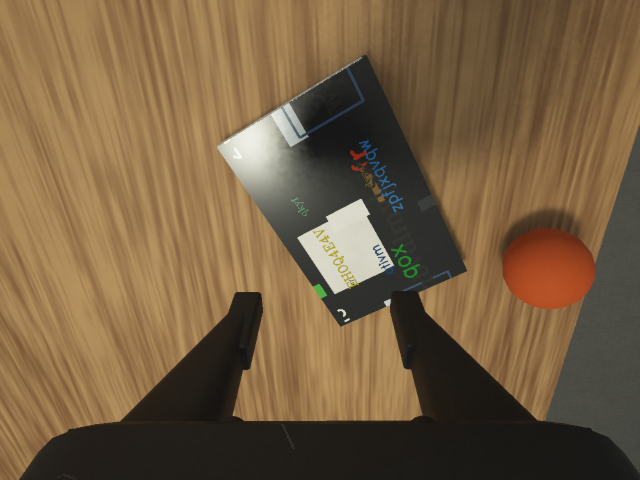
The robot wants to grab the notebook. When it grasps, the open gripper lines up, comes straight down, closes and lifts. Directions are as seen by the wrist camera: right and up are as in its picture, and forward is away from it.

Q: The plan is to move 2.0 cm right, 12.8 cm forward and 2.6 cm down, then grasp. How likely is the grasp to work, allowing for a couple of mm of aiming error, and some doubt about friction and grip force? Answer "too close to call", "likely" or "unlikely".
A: unlikely
